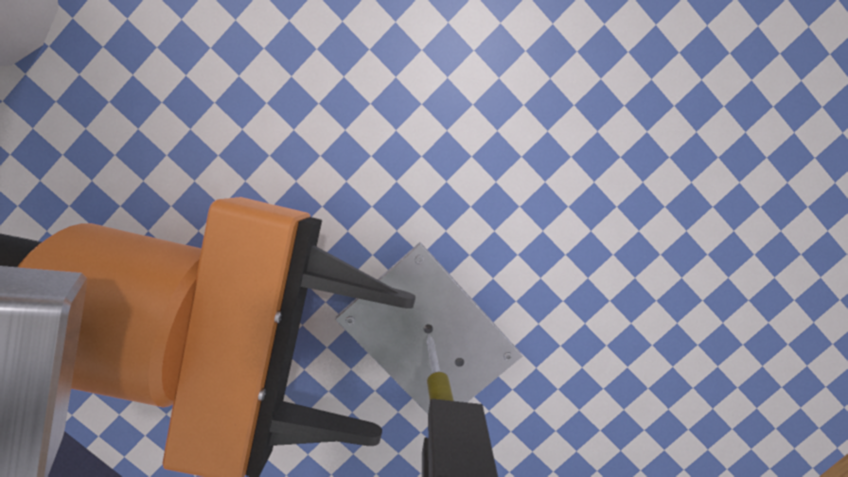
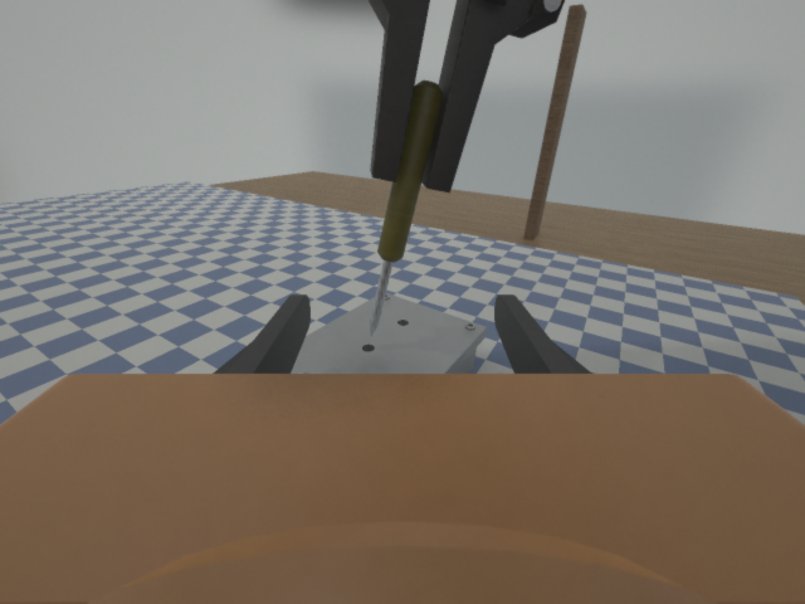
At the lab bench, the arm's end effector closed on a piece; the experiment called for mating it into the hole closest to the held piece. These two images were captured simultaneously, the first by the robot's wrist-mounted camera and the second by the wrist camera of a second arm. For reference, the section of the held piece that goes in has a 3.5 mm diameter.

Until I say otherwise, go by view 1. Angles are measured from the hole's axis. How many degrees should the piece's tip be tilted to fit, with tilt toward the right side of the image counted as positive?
3°
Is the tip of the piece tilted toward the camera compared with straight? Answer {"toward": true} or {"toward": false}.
{"toward": true}
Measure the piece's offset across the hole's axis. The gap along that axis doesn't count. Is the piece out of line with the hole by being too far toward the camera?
No
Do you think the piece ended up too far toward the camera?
No
